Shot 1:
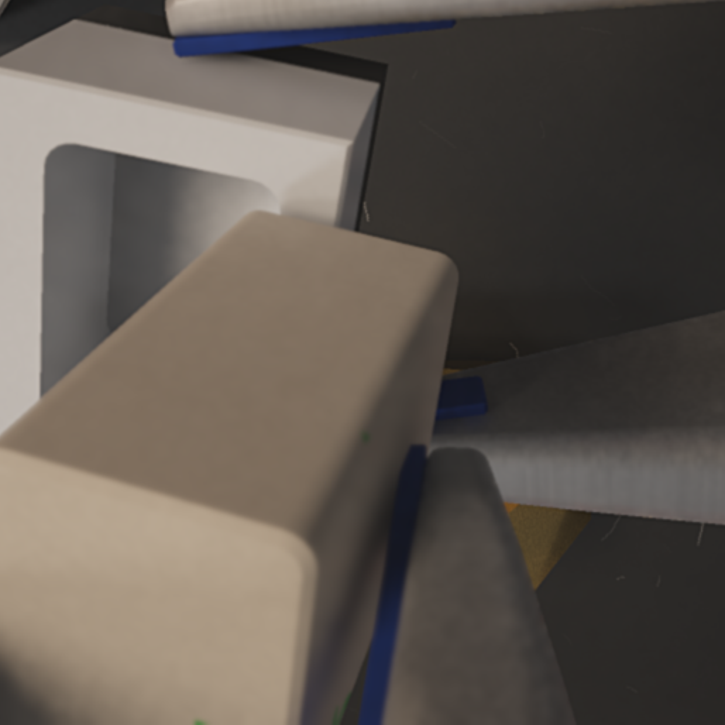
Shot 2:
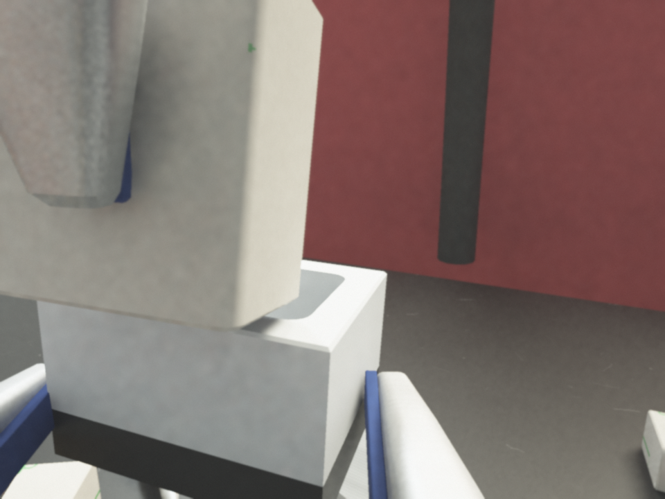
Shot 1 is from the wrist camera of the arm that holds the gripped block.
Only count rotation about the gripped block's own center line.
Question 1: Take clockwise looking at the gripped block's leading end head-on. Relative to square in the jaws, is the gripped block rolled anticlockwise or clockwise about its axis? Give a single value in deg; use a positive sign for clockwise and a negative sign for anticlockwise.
-10
